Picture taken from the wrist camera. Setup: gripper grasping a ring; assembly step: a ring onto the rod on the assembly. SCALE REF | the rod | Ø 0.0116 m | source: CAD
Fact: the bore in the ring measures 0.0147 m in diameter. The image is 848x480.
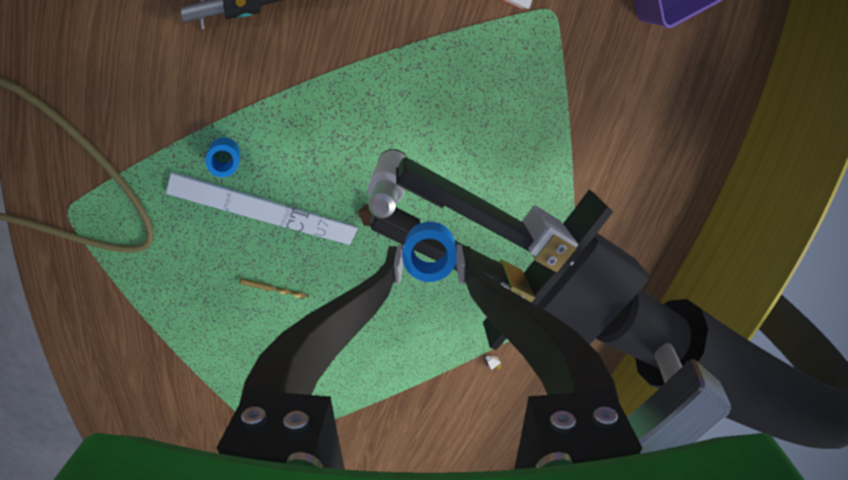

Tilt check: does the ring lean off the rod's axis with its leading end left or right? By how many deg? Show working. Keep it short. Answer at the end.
Leading end at [430, 245]
10 mm back along its center line: [429, 252]
If it were straight, that would be at [430, 257]
The difference has a component of 1.2 px left
At about 2.46 px/mm, that's 1.2 / 2.46 = 0.5 mm
Its tail end leans asin(0.5 / 10) = 3° that way, so its leading end points right
Answer: right, 3°
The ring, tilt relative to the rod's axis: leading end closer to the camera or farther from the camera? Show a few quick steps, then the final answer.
If it were straight, the ring would be seen about 28° from end-on
It's seen about 16° from end-on
Its tail end leans 28 - 16 = 12° closer to the camera, so its leading end points farther from the camera
Answer: farther
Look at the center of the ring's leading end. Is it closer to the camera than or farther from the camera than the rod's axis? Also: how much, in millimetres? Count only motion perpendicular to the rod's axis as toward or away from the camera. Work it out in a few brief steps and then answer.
Leading end at [430, 245], rod at [381, 207]
Gap along the axis ≈ 9.0 mm
Pushed straight on, it lands at [430, 236]
Its miss has a component of 23.0 px farther from the camera
Scale that way ≈ 2.06 px/mm
Offset = 23.0 / 2.06 = 11.2 mm
Answer: farther, 11.2 mm
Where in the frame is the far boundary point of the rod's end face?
[380, 215]
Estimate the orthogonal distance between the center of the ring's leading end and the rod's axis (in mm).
25.5 mm
